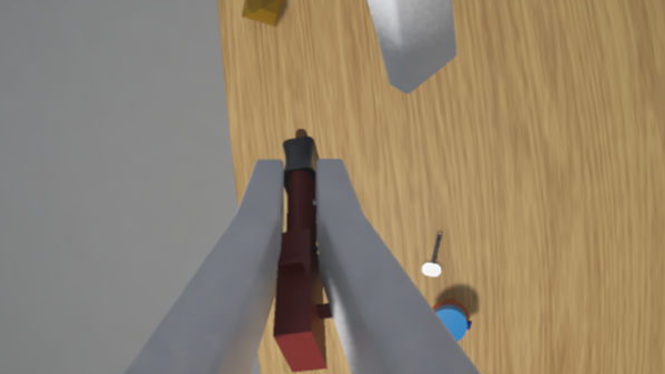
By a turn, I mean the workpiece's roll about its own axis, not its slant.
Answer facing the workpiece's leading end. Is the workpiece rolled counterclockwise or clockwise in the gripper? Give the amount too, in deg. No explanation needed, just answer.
Clockwise, 13 deg
